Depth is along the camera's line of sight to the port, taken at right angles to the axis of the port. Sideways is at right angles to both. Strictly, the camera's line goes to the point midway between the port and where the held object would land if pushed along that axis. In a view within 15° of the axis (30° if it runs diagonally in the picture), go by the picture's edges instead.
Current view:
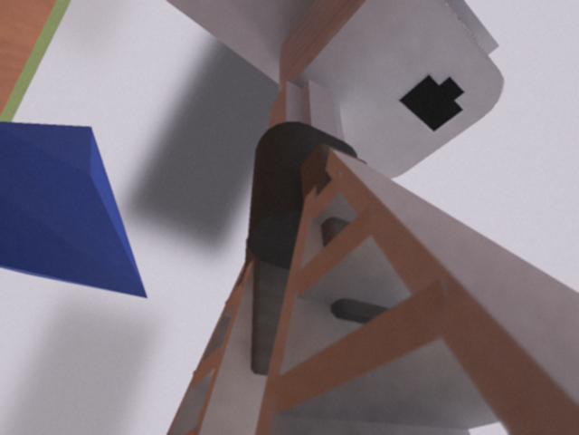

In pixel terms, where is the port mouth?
(431, 105)
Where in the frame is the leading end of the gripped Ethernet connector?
(304, 107)
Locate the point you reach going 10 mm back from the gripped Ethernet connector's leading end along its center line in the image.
(306, 139)
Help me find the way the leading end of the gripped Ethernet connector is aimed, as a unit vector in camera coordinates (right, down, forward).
[0.00, -0.75, 0.66]
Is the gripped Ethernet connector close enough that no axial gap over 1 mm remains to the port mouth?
Yes
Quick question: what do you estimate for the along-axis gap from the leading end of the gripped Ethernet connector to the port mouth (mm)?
0.3 mm
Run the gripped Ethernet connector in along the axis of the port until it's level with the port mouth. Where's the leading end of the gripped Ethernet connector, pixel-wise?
(304, 106)
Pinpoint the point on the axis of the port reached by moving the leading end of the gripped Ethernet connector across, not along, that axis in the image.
(431, 105)
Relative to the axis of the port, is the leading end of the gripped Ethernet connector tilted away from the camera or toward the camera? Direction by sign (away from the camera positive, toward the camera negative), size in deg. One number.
+1
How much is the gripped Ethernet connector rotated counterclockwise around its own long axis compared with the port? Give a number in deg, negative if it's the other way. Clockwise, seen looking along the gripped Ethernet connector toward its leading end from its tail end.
+11
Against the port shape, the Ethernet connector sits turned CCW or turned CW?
CCW
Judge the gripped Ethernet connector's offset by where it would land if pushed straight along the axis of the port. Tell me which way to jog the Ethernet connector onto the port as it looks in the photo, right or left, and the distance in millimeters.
Right, 22.9 millimeters
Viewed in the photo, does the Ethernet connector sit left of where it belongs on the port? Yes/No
Yes
